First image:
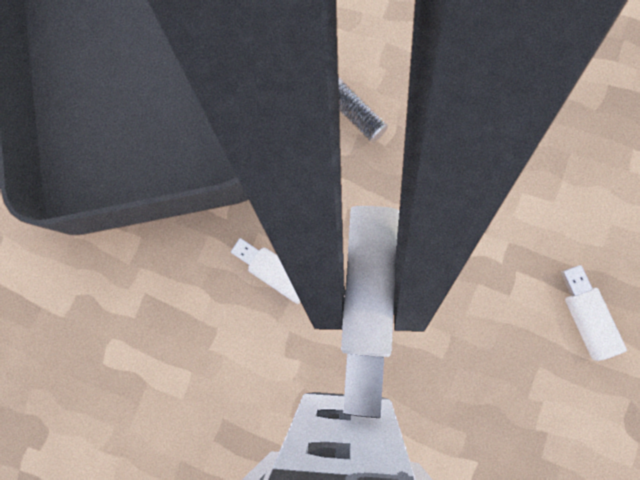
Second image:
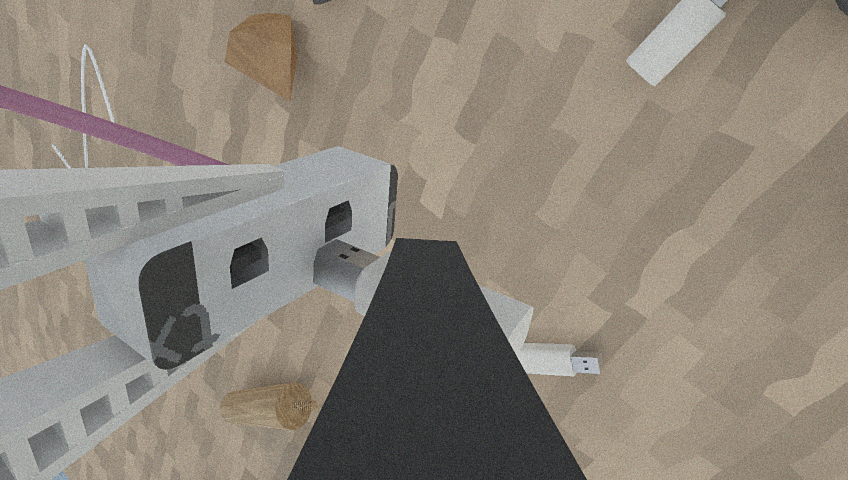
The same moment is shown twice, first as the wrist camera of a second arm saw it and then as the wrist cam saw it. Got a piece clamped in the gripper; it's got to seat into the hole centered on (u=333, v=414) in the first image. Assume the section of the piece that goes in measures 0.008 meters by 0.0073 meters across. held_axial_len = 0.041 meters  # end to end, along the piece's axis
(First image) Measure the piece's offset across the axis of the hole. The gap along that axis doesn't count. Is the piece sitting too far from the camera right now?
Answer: No

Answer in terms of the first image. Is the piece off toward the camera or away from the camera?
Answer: toward the camera

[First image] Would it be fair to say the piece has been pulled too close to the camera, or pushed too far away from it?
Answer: pulled

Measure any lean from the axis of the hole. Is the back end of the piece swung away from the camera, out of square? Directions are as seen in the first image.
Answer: Yes

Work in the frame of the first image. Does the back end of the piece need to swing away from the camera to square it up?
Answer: No

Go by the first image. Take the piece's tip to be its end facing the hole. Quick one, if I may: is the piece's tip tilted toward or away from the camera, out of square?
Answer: Toward

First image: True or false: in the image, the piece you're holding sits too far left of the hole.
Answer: False
